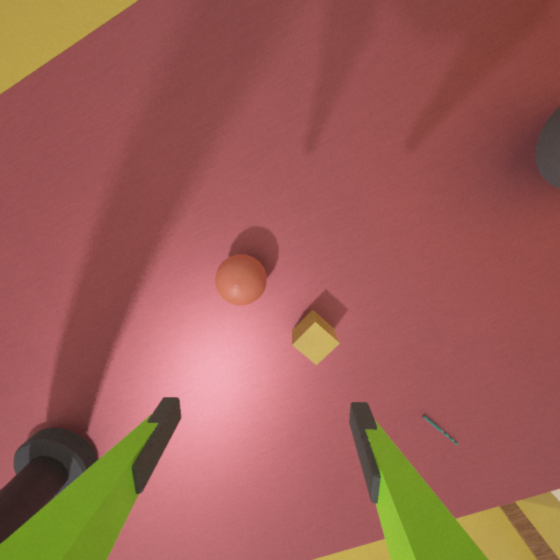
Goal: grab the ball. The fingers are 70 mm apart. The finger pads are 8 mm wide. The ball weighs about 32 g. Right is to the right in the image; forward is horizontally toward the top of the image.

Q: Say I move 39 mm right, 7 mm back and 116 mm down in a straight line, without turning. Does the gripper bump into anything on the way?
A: No
